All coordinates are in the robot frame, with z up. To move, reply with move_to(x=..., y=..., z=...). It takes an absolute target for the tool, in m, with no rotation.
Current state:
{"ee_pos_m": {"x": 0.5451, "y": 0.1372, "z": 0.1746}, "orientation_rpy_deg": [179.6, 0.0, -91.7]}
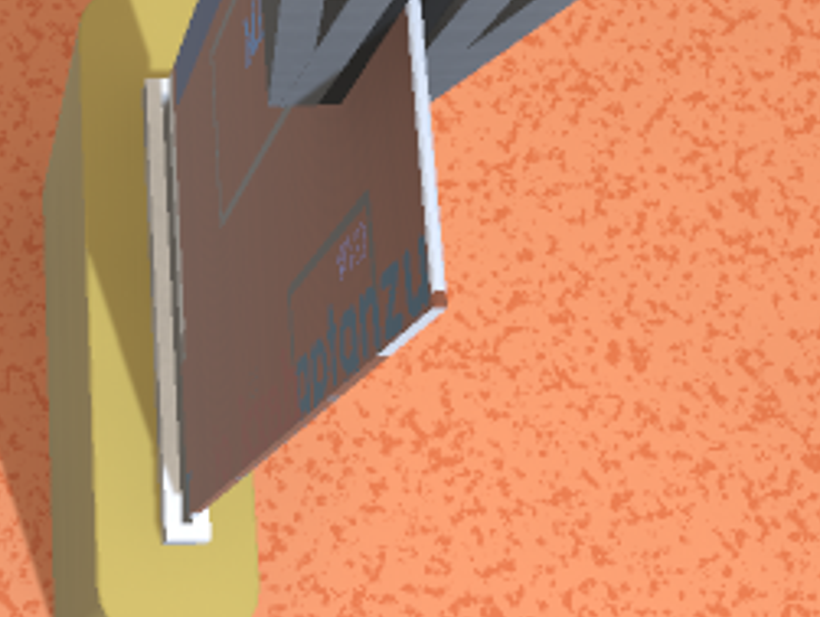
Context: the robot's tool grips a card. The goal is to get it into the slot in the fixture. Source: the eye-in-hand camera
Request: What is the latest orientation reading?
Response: [179.6, 0.0, -91.7]
